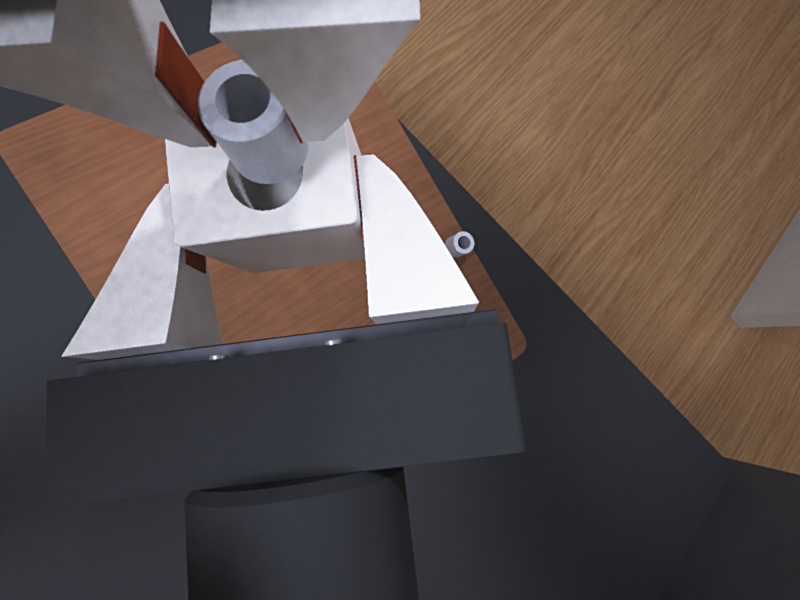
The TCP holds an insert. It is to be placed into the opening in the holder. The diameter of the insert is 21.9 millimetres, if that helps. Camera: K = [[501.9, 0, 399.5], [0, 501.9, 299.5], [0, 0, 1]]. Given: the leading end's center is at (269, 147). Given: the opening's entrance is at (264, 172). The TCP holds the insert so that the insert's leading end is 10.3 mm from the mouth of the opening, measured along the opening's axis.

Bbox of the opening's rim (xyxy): [226, 134, 303, 210]
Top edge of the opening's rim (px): (265, 134)
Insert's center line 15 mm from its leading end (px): (253, 117)
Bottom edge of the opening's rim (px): (263, 210)
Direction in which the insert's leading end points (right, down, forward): [0.03, 0.22, 0.98]
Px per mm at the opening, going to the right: 3.3
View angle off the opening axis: 25 degrees
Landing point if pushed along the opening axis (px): (280, 160)
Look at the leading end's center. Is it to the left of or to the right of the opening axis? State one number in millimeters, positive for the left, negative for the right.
-4.7
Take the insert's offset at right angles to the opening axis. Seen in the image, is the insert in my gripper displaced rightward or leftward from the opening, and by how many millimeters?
Rightward, 4.7 mm
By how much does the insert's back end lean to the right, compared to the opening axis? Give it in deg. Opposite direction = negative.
1
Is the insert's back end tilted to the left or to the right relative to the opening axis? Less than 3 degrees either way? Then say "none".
none
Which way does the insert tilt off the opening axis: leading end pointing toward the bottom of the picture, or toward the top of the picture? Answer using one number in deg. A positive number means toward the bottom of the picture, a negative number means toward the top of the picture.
8
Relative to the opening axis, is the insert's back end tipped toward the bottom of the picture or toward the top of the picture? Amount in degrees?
8 degrees up
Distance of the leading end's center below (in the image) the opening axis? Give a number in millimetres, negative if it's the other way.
-3.6
